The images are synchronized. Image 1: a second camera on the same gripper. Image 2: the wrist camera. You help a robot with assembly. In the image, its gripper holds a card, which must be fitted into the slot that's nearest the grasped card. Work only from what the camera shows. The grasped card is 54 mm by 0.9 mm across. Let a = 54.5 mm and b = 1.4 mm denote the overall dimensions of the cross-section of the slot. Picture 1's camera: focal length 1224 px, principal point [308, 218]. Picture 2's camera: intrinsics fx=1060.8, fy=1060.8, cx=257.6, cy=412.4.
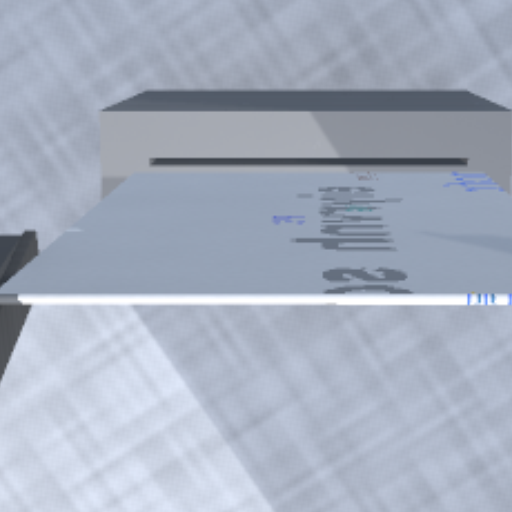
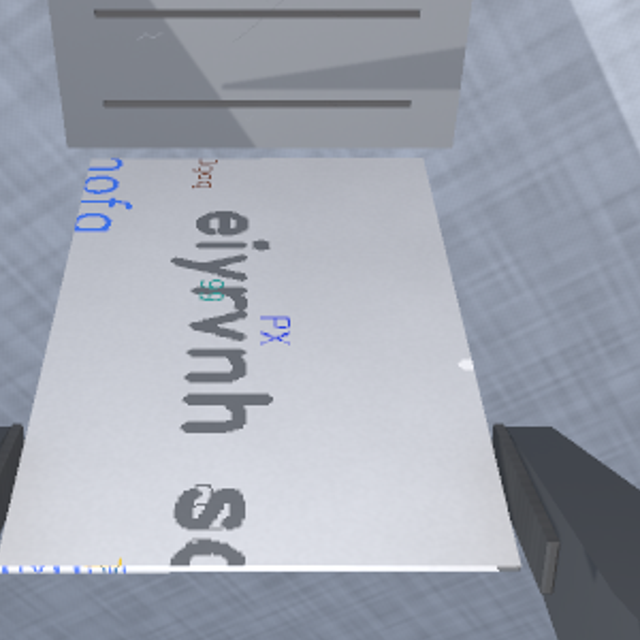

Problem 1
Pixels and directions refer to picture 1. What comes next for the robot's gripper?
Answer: It's lined up and straight, so guide it straight in.
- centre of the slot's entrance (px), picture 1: [308, 161]
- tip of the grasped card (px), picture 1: [308, 175]
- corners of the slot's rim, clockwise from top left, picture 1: [155, 157], [462, 157], [462, 165], [155, 165]
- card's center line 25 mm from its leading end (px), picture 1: [308, 198]
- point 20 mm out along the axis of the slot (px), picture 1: [308, 176]
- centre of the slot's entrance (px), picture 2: [257, 103]
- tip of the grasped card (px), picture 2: [257, 160]
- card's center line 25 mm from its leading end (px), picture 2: [257, 244]
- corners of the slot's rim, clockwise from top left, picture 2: [108, 100], [406, 100], [405, 107], [109, 107]
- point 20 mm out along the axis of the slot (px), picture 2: [257, 158]
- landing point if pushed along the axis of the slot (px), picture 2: [257, 104]
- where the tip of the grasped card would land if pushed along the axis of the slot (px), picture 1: [308, 160]
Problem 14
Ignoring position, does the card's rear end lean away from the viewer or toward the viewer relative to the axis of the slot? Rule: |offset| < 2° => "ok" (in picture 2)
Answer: ok
